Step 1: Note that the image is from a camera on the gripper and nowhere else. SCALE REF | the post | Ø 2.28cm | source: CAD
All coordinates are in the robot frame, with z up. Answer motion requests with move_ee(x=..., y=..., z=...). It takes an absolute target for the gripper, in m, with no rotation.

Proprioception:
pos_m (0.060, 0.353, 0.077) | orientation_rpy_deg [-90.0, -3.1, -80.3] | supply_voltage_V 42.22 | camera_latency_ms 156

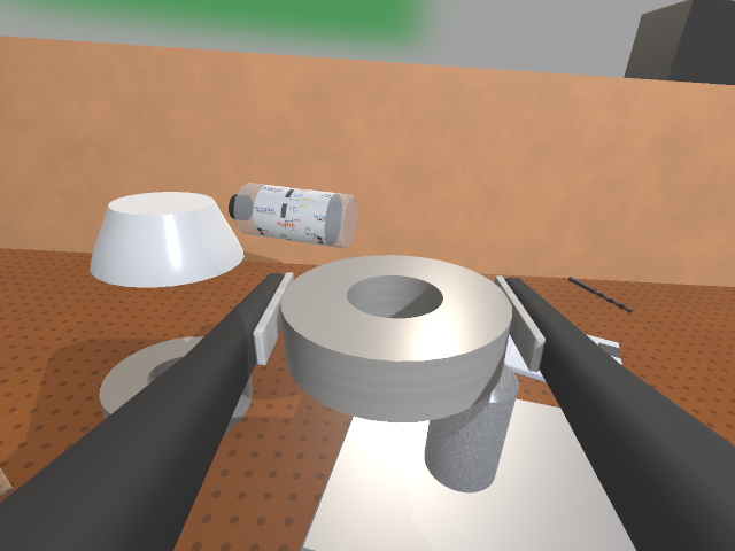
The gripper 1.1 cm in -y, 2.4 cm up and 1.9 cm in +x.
move_ee(x=0.079, y=0.342, z=0.101)
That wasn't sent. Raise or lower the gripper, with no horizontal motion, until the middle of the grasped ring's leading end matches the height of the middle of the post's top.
move_ee(x=0.060, y=0.353, z=0.069)
